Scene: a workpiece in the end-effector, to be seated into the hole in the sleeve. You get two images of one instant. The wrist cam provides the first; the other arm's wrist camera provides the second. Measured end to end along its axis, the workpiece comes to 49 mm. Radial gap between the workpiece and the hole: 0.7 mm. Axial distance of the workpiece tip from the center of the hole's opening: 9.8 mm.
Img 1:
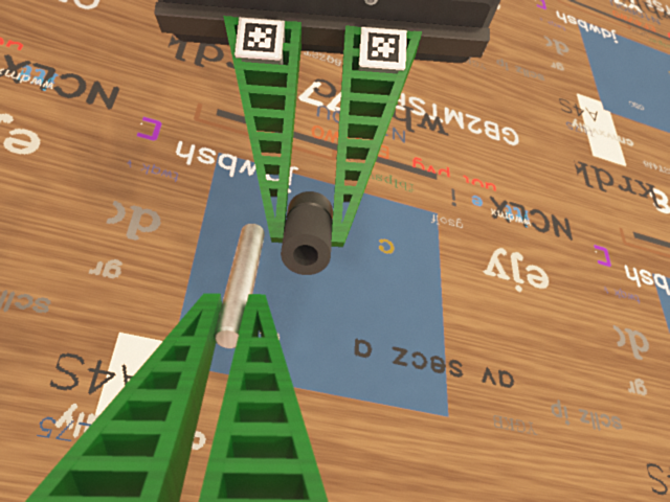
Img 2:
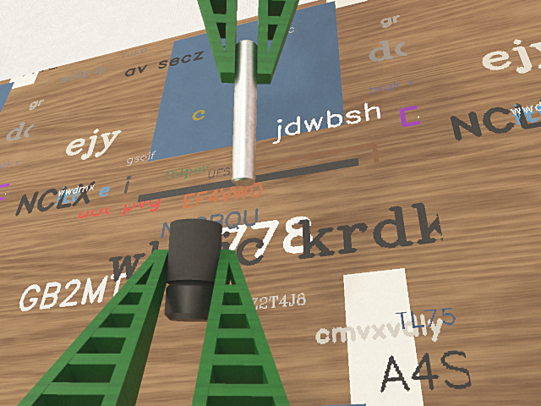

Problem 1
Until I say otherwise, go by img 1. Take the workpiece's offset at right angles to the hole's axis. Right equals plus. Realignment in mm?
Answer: 18.2 mm
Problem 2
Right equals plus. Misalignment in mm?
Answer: -18.2 mm
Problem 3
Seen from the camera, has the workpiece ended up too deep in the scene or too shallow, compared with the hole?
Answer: Too shallow
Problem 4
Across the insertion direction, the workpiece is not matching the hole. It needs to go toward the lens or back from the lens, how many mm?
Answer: Back from the lens, 12.3 mm.
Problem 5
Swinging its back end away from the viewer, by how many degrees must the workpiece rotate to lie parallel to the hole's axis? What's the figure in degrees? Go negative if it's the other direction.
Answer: 0
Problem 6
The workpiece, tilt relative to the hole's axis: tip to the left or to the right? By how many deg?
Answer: 0°
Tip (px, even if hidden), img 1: x=253, y=232
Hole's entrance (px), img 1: x=305, y=255
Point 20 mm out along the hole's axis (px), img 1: x=301, y=291
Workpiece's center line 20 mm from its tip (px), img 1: x=244, y=270
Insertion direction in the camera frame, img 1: [0.02, -0.58, 0.81]
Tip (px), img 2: x=243, y=183
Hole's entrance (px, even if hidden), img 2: x=196, y=225
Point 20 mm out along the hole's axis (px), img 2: x=199, y=169
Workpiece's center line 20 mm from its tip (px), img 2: x=244, y=124
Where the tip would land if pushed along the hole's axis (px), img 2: x=242, y=213
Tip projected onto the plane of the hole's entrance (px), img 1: x=256, y=216
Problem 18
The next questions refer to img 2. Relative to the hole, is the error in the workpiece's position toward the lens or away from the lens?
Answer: Toward the lens
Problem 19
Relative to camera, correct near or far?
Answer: Far
